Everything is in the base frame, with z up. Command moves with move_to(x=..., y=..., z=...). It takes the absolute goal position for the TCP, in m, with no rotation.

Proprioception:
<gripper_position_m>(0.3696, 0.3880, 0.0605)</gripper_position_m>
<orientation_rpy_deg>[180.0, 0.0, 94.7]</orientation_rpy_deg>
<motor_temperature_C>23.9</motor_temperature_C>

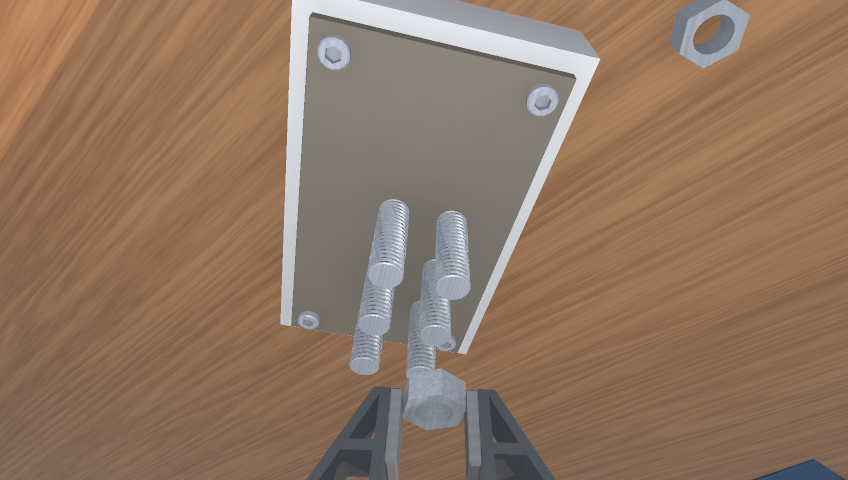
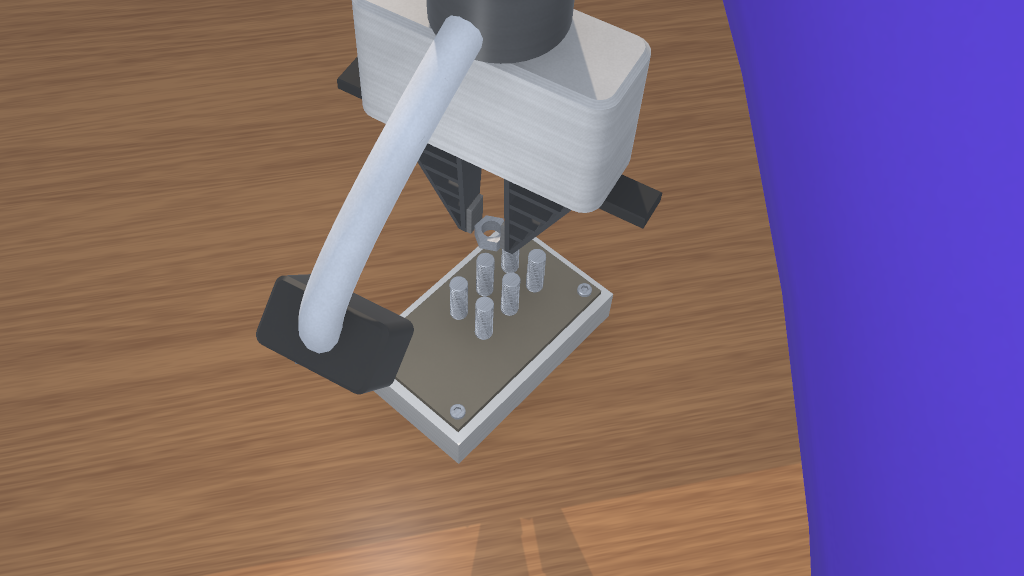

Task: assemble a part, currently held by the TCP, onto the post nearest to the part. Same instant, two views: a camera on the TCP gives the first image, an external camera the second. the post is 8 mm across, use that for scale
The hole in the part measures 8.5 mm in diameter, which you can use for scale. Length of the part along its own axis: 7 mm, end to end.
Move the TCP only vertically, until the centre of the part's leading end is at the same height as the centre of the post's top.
move_to(x=0.3696, y=0.3880, z=0.0495)
